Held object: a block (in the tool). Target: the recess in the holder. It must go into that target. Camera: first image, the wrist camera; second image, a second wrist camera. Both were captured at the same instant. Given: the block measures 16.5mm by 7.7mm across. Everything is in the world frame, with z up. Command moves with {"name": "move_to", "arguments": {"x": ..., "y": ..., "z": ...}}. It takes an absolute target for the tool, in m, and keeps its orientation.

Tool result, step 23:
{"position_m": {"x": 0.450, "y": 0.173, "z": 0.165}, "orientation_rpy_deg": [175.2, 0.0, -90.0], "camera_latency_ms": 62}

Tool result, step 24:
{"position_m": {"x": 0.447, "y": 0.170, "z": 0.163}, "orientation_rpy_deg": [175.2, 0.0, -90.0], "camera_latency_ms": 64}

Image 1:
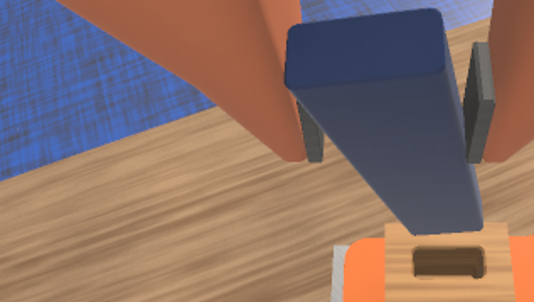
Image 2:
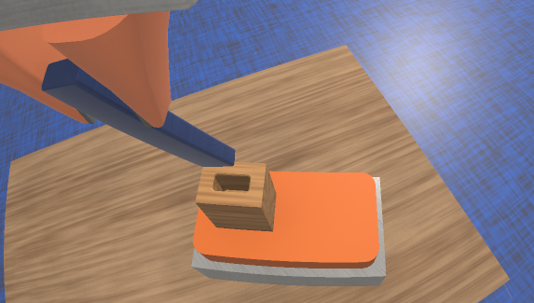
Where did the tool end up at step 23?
{"x": 0.450, "y": 0.173, "z": 0.165}
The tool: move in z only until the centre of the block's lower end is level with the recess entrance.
{"name": "move_to", "arguments": {"x": 0.447, "y": 0.170, "z": 0.146}}
